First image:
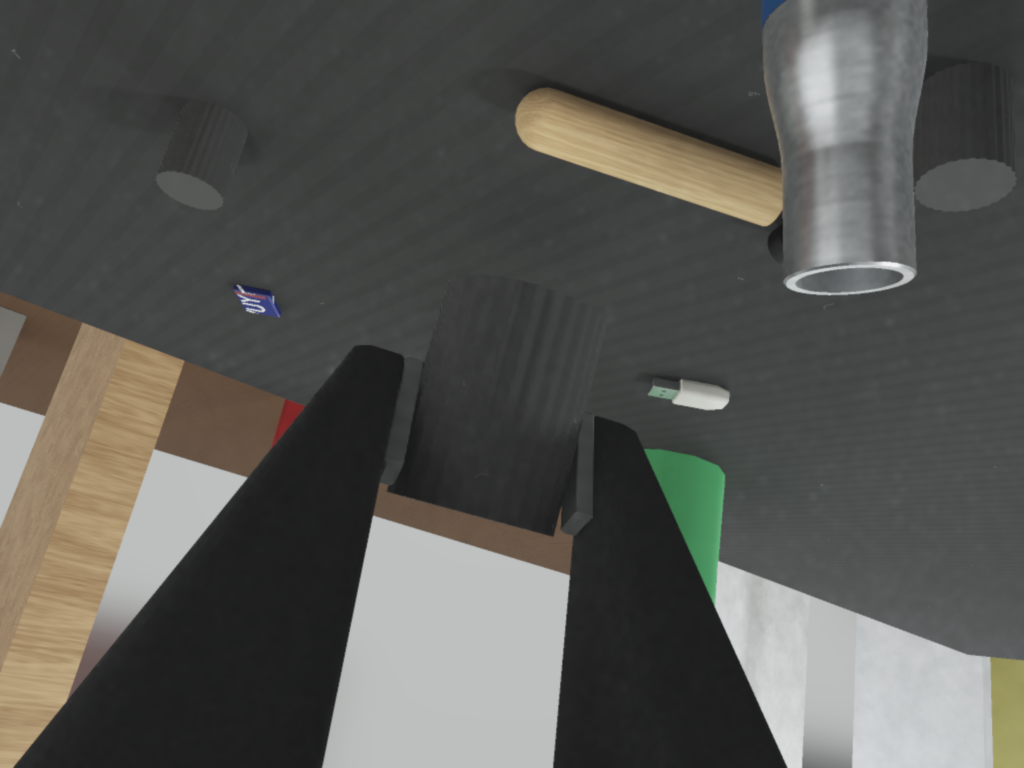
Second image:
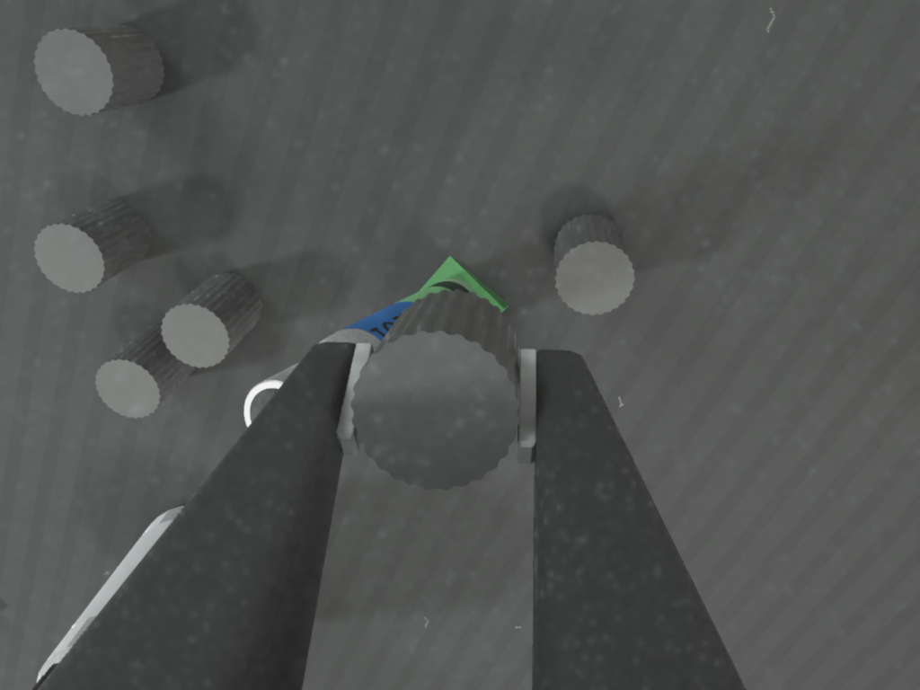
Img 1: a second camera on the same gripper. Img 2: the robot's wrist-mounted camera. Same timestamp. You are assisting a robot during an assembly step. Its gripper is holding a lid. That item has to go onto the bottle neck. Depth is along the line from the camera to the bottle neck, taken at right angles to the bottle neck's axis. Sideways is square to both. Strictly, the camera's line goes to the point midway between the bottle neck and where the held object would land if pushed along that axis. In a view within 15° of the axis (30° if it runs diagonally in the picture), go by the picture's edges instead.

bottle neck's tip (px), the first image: (848, 280)
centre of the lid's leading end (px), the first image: (526, 307)
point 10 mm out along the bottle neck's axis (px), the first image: (850, 373)
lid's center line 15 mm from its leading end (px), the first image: (492, 432)
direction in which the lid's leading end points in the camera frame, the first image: [0.26, -0.95, 0.17]
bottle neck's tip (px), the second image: (277, 418)
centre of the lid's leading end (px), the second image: (453, 353)
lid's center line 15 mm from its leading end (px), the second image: (442, 386)
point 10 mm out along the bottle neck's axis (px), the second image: (241, 440)
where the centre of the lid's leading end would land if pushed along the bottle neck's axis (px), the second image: (458, 349)
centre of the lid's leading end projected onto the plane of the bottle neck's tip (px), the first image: (526, 286)
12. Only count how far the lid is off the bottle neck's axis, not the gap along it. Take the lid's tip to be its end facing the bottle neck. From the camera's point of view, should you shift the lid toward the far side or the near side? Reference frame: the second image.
The far side
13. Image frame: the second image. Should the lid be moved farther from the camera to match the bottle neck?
Yes
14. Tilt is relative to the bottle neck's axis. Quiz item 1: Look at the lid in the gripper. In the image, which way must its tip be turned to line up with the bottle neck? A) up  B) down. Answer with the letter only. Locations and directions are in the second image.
B
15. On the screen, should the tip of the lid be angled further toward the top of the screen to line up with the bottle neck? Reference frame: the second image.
No
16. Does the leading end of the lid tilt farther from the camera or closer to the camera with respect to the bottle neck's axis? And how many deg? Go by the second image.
11° farther
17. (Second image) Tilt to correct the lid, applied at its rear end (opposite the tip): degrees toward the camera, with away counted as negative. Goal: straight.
-11°
